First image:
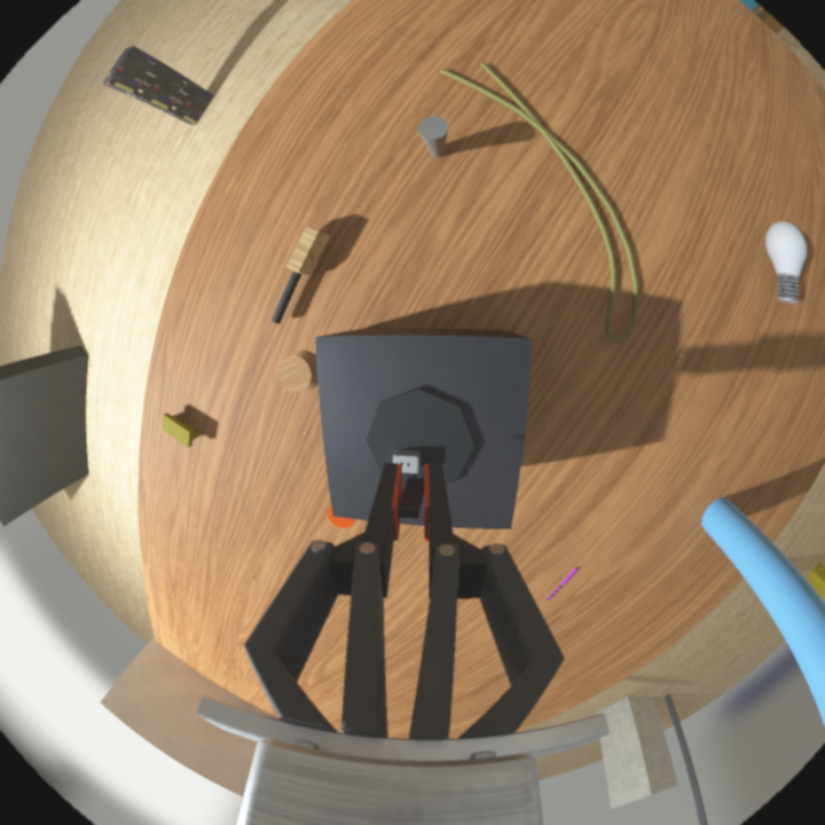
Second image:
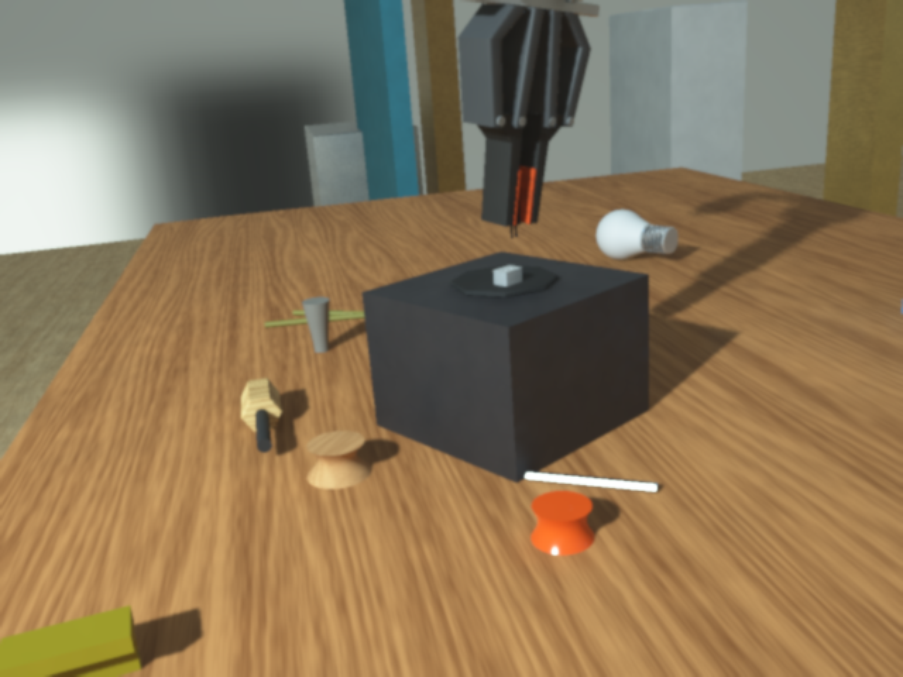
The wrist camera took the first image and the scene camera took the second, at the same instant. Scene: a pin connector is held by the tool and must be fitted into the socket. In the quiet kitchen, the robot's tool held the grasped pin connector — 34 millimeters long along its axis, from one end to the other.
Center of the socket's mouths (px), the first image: (405,464)
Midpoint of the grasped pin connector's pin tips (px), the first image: (418,475)
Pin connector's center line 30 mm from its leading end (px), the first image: (409,508)
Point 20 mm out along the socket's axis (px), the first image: (398,483)
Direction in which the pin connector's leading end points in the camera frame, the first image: [0.12, -0.24, 0.96]
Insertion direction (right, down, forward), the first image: [0.13, -0.28, 0.95]
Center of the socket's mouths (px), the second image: (507,269)
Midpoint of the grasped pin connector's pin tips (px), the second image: (514,237)
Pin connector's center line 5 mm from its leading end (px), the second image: (513,228)
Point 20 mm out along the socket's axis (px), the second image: (505,232)
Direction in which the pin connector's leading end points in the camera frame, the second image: [0.09, 0.96, 0.28]
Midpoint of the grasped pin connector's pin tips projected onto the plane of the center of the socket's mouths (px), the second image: (515,265)
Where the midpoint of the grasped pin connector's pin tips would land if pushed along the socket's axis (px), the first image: (422,461)
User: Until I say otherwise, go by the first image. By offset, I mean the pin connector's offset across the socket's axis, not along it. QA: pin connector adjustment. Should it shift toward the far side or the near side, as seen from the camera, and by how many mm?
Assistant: Far side, 4.6 mm
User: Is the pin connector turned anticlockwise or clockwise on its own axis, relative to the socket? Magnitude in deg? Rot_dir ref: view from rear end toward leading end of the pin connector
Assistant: Can't tell exactly from this view: probably between 20° clockwise and 13° anticlockwise. A closer look or another angle would help.
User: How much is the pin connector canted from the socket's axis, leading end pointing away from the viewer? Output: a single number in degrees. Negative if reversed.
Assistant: 2
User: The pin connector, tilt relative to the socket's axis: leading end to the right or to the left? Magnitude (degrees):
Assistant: 0°
